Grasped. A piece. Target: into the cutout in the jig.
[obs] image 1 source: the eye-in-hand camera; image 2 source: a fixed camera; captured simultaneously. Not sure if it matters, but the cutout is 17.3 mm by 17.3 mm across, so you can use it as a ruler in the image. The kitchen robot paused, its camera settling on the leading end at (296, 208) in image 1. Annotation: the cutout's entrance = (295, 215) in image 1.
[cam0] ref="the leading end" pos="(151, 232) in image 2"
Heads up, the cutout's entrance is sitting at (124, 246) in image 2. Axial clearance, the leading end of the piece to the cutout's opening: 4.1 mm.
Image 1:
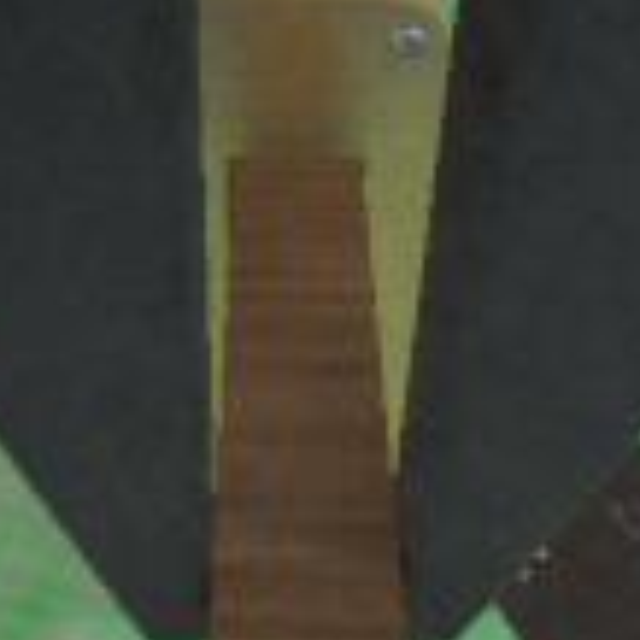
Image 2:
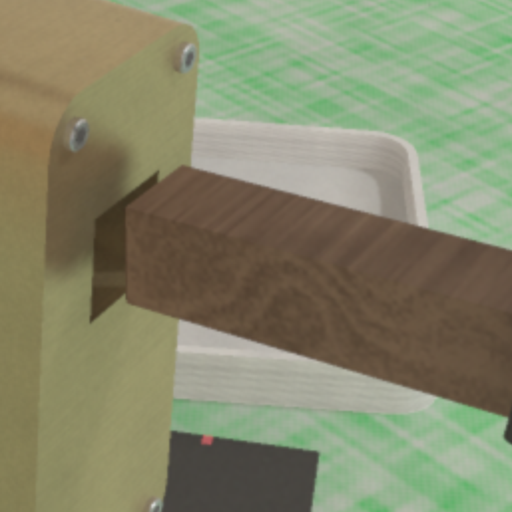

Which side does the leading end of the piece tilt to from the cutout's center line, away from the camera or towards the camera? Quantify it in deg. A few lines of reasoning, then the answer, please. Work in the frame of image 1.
Leading end at (296, 208)
50 mm back along its center line: (301, 459)
If it were straight, that would be at (303, 490)
The difference has a component of 29.1 px towards the camera
At about 7.39 px/mm, that's 29.1 / 7.39 = 3.9 mm
Its back end leans asin(3.9 / 50) = 4° that way, so its leading end points away from the camera
Answer: away, 4 degrees

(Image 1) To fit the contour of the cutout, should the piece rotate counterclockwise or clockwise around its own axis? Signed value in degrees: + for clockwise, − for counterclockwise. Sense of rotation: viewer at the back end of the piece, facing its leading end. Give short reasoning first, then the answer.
Across its leading end, its midline runs from (238, 208) to (353, 210)
Matched to the cutout, that would run from (238, 208) to (353, 209)
So it's rolled about 1° clockwise
Answer: -1

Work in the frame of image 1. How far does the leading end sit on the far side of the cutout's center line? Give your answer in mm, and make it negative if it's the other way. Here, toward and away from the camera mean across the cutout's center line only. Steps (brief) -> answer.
Image 1: leading end at (296, 208), cutout at (295, 215)
Image 2: leading end at (151, 232), cutout at (124, 246)
Let g be the gap along the axis, d the offset away from image 1's camera, and s the offset to the right in image 1
s ≈ 0.2 mm
In image 1 it looks -0.8 mm out along the axis: 0.55 g + 0.83 d = -0.8
In image 2 it looks 2.9 mm out along the axis: 0.91 g + 0.25 d + 0.34 s = 2.9
Solving: g = 4.1 mm, d = -3.7 mm
Answer: -3.7
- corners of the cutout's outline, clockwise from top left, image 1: (225, 158), (366, 159), (360, 270), (228, 269)
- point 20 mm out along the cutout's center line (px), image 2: (248, 290)
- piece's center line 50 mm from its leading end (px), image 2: (483, 325)
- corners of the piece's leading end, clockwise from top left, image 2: (124, 208), (176, 168), (176, 255), (125, 297)
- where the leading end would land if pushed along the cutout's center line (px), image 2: (126, 223)
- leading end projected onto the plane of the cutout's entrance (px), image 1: (295, 191)

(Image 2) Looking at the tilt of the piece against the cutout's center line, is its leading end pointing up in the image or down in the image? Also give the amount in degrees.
down, 4 degrees

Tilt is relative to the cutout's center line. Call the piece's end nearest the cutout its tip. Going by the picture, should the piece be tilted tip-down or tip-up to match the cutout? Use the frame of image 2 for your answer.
tip-up
